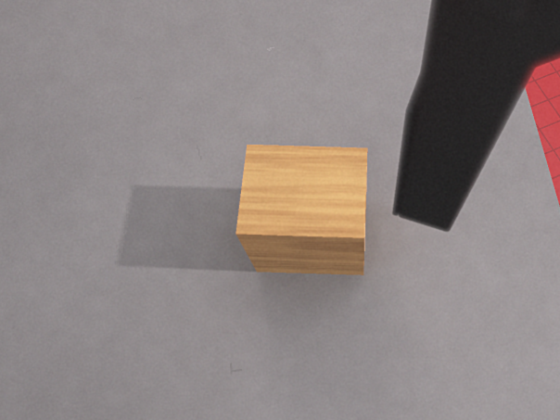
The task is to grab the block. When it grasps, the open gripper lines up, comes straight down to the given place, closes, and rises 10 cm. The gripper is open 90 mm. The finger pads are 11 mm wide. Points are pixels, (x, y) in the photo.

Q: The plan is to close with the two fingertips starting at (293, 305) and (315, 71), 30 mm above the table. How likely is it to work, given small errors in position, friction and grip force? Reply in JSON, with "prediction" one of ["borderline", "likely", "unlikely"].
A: {"prediction": "likely"}
